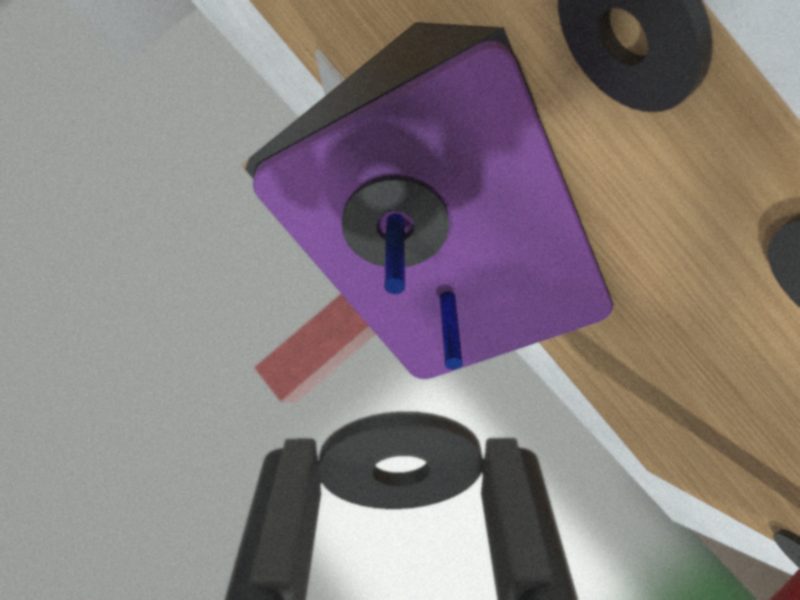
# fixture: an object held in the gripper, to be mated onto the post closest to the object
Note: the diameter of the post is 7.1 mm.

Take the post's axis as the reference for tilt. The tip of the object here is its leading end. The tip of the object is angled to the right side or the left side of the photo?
It is angled to the left side.

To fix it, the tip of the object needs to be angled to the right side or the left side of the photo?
It needs to be angled to the right side.

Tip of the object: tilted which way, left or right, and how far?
3° to the left

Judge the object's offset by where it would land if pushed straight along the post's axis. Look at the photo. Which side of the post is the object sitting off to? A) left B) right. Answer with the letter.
B
